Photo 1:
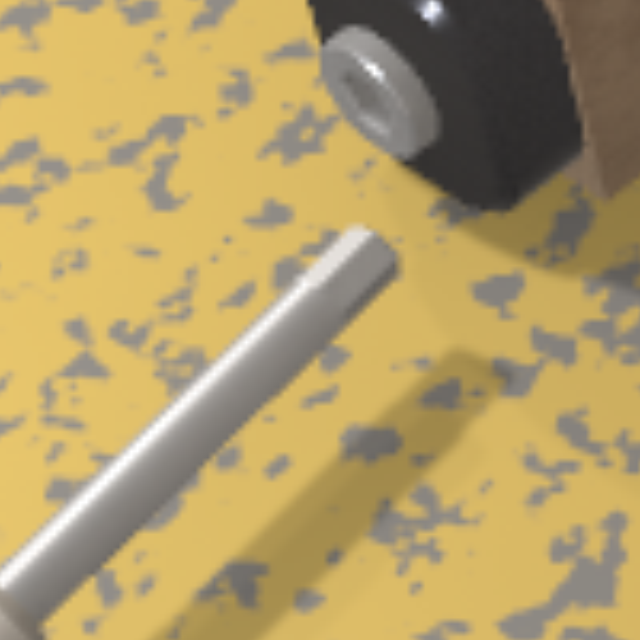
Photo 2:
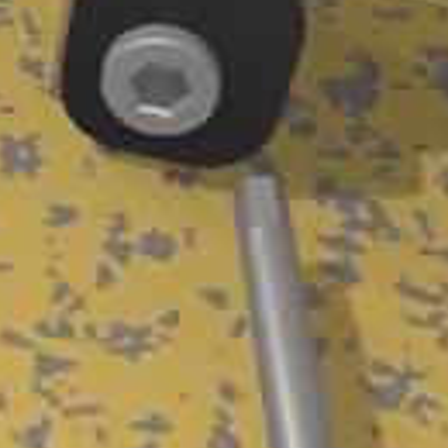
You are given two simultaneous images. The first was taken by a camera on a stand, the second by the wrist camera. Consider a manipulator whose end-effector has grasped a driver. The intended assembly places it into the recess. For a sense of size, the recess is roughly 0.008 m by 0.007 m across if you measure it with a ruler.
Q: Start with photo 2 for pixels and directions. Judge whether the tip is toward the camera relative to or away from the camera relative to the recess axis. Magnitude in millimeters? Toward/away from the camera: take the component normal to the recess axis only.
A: away, 6.2 mm
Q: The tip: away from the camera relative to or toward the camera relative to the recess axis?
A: away
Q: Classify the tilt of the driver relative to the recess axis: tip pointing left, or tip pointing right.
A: left
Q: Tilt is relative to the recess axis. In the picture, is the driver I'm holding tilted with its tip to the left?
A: Yes
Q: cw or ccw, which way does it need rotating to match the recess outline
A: cw
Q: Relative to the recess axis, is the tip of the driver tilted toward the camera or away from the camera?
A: toward
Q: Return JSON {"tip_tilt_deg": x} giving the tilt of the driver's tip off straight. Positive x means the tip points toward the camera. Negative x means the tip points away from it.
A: {"tip_tilt_deg": 2}
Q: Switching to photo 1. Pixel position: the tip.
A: (378, 247)
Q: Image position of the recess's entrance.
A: (365, 102)
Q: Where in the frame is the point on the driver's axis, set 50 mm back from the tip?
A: (67, 550)
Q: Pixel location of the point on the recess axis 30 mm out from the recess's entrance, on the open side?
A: (158, 257)
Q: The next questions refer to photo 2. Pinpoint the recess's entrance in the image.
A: (160, 90)
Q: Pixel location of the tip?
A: (258, 192)
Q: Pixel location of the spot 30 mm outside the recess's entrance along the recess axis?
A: (146, 237)
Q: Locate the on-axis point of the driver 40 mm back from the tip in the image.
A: (297, 420)
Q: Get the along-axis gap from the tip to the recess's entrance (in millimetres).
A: 12.3 mm
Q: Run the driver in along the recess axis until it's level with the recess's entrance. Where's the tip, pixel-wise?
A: (259, 135)
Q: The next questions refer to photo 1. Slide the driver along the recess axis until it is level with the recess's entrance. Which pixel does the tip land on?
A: (461, 183)
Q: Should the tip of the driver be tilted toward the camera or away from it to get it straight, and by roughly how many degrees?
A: Toward the camera, 5°
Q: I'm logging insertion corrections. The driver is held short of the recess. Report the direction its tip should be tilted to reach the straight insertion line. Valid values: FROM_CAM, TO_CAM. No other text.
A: TO_CAM
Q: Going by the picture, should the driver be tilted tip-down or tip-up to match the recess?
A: tip-down
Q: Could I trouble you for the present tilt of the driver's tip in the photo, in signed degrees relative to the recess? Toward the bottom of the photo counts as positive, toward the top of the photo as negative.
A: -6°
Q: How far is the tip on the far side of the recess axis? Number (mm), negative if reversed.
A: -6.9
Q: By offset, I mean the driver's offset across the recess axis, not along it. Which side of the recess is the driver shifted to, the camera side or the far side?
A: The camera side, 6.9 mm.
